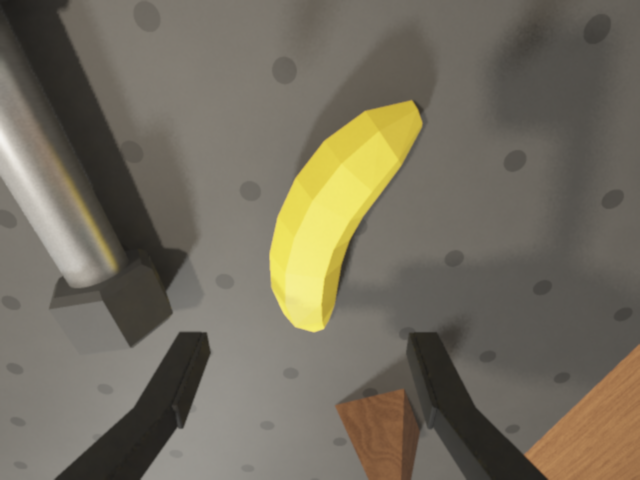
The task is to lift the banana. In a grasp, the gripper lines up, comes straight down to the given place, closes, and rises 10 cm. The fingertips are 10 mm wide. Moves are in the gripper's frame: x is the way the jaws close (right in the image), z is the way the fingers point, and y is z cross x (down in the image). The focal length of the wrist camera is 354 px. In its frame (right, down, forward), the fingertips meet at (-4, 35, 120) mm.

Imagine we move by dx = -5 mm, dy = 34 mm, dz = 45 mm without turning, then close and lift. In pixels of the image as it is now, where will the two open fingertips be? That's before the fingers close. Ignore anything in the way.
(233, 328) and (369, 328)

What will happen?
It slips out of the fingers as they lift.

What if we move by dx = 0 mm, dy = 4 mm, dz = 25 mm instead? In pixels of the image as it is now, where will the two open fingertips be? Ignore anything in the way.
(227, 306) and (392, 306)

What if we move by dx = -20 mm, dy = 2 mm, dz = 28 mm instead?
(180, 296) and (343, 296)

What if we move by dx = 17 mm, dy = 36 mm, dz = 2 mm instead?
(266, 408) and (437, 408)

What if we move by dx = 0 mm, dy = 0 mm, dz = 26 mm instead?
(227, 296) and (393, 296)

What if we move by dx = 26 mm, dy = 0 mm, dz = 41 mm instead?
(294, 275) and (446, 275)

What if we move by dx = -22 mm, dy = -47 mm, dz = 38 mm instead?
(159, 175) and (339, 175)

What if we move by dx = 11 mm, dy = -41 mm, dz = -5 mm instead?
(224, 241) and (471, 242)
